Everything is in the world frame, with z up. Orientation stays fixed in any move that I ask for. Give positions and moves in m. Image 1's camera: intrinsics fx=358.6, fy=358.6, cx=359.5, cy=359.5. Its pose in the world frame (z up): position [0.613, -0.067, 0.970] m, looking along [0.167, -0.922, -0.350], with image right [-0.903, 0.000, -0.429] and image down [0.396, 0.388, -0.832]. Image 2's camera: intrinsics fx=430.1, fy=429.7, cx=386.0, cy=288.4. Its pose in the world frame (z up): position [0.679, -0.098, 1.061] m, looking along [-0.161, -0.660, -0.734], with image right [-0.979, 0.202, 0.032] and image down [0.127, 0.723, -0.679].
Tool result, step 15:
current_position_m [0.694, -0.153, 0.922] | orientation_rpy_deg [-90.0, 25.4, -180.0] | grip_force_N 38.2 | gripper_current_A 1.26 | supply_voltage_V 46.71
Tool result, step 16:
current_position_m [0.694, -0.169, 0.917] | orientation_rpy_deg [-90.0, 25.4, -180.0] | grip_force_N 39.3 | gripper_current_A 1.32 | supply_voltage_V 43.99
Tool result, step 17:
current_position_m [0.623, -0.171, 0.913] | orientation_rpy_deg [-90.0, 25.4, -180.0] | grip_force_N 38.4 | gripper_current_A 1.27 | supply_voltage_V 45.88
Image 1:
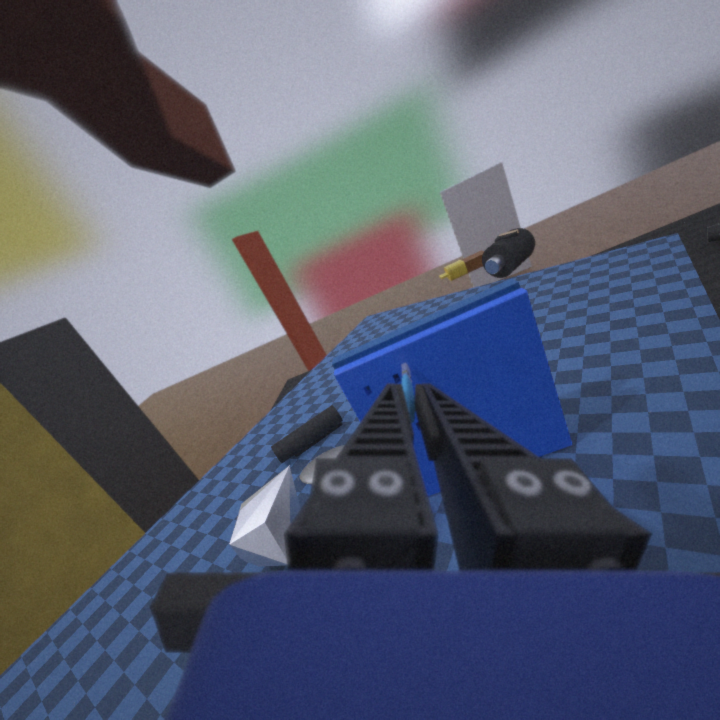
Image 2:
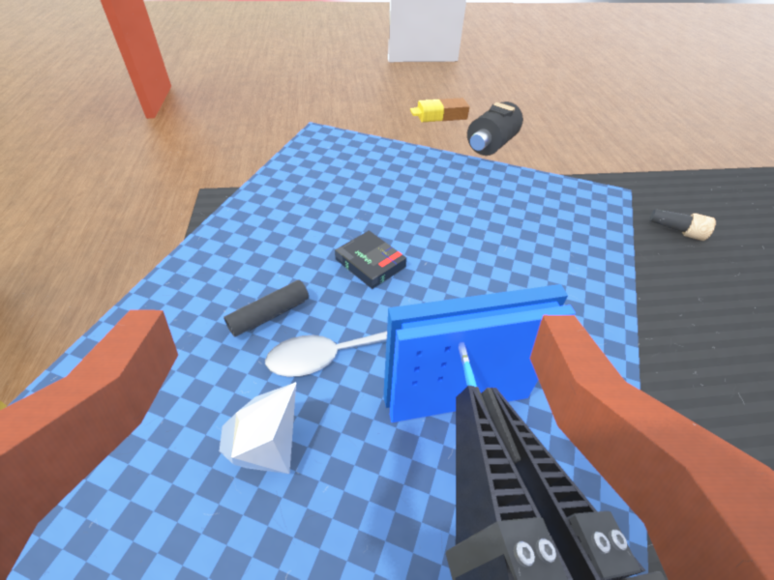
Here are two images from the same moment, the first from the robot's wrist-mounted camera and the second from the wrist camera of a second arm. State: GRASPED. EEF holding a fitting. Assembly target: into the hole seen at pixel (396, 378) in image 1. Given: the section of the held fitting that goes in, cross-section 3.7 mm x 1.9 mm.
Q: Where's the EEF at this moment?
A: [0.623, -0.171, 0.913]
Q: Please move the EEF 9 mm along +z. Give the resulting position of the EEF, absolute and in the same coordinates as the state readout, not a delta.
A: [0.623, -0.171, 0.922]
